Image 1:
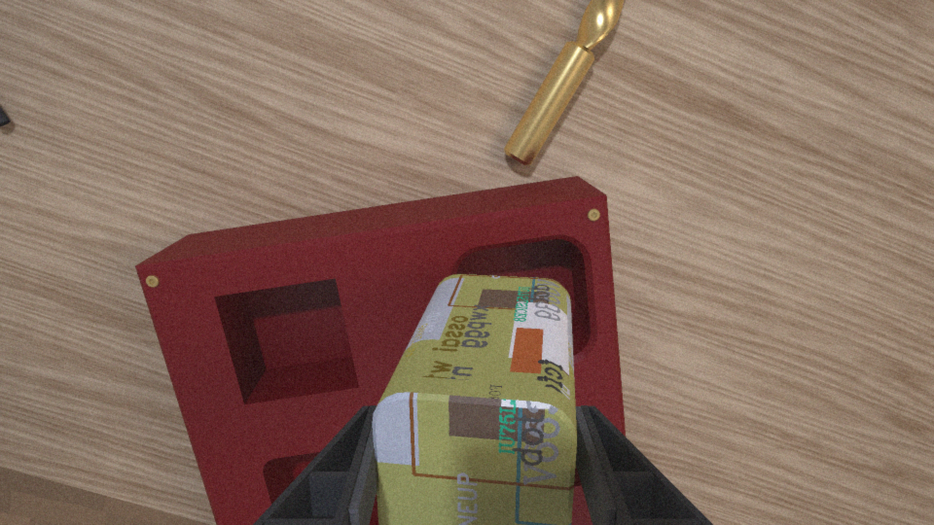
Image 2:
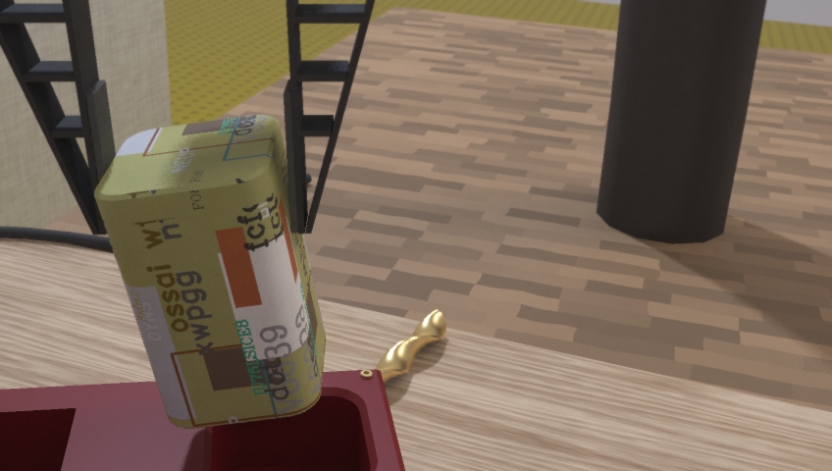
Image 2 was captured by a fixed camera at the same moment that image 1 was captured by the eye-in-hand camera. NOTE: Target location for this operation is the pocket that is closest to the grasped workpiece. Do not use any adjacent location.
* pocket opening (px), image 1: (525, 307)
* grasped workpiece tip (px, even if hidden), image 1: (501, 337)
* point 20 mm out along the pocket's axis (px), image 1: (533, 329)
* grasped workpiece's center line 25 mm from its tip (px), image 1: (493, 377)
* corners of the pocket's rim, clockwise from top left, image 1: (452, 256), (583, 236), (594, 356), (470, 374)
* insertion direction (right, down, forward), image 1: [-0.04, -0.28, 0.96]
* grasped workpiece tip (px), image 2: (251, 376)
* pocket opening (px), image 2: (289, 436)
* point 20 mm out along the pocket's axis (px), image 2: (288, 379)
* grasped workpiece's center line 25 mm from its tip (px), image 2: (231, 302)
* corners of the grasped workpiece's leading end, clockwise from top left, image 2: (193, 344), (324, 327), (316, 413), (167, 431)
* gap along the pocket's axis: 21.6 mm
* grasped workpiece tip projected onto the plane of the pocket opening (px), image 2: (252, 439)
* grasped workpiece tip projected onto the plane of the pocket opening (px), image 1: (495, 312)
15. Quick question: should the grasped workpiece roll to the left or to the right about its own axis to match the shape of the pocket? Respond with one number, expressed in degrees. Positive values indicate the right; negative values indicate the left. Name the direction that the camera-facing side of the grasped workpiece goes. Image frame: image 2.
+8.2
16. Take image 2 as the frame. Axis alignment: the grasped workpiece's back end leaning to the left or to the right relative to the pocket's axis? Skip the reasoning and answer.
left
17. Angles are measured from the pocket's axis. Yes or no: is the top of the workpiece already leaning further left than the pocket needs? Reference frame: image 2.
yes
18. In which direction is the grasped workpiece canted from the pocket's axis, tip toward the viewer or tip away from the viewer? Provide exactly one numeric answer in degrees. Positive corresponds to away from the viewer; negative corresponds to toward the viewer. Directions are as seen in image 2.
+2.1
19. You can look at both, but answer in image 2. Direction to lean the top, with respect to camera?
Away from the camera.
